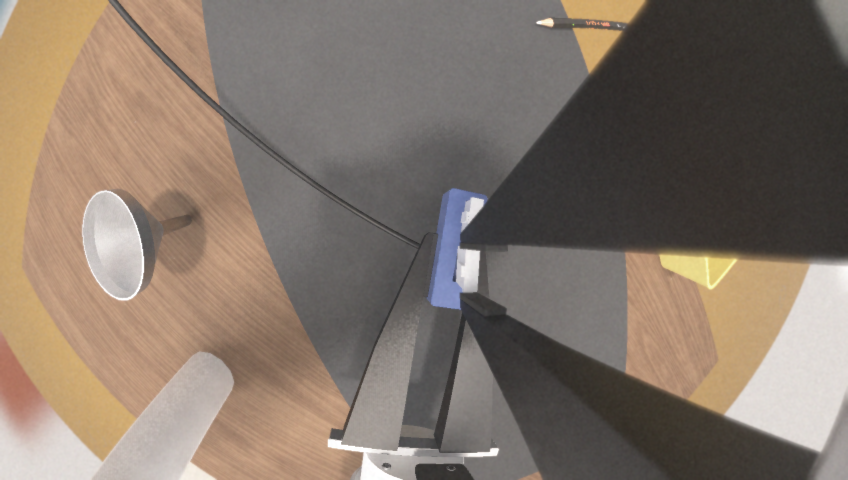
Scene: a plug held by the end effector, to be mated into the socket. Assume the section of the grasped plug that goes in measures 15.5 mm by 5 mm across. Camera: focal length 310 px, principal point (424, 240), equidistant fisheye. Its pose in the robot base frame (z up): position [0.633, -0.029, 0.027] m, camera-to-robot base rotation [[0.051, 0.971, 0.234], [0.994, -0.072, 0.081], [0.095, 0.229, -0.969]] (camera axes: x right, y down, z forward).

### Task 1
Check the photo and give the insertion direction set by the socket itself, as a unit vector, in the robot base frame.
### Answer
[0.22, -0.06, -0.97]
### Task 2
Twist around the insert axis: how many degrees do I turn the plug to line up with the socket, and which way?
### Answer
9°, clockwise
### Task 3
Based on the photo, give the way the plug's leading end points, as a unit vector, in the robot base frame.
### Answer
[0.10, -0.03, -0.99]
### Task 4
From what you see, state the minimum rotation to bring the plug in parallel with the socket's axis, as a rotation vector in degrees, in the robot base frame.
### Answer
[-2, -7, 0]
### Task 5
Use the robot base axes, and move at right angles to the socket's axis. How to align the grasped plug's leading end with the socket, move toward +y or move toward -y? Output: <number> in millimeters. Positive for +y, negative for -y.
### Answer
1.3
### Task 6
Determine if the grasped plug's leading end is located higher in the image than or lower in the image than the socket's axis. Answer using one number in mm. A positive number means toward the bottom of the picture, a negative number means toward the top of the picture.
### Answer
-0.5
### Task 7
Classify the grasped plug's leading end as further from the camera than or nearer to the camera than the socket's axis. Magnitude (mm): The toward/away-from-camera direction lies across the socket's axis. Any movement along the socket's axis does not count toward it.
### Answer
1.6 mm nearer
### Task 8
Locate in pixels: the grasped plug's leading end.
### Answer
(462, 263)
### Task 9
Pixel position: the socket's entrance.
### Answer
(461, 264)
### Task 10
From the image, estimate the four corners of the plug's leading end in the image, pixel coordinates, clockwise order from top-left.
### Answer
(457, 245), (469, 245), (467, 281), (455, 281)
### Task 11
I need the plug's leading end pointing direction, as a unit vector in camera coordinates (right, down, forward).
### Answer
[-0.12, -0.13, 0.98]
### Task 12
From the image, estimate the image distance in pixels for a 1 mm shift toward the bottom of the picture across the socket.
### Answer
2.2
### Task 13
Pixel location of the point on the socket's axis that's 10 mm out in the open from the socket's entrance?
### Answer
(467, 266)
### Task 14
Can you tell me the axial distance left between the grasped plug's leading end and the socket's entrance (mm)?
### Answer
6.9
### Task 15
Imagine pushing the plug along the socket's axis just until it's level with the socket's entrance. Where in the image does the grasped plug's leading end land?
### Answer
(458, 262)
